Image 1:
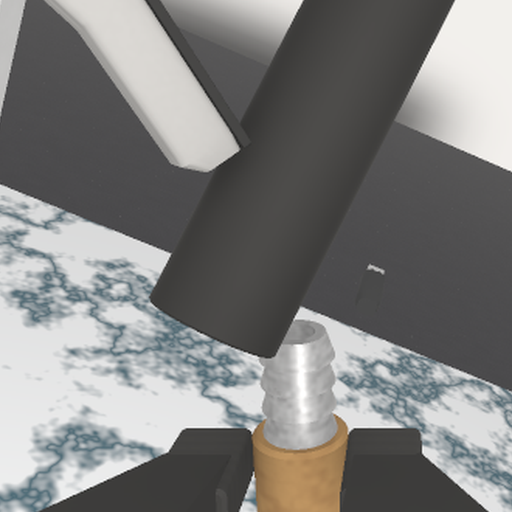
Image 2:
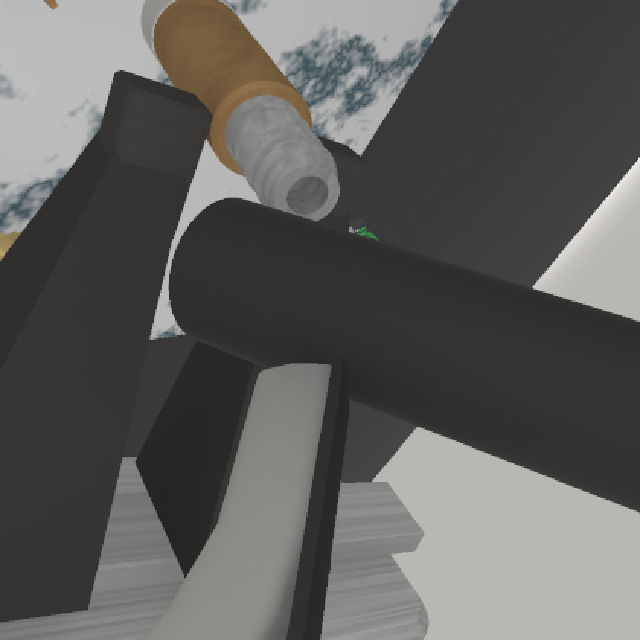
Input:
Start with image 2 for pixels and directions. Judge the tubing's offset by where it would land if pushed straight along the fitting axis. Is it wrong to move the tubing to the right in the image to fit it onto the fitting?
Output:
No

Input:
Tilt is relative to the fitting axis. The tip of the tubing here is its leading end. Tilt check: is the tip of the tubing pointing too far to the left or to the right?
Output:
left
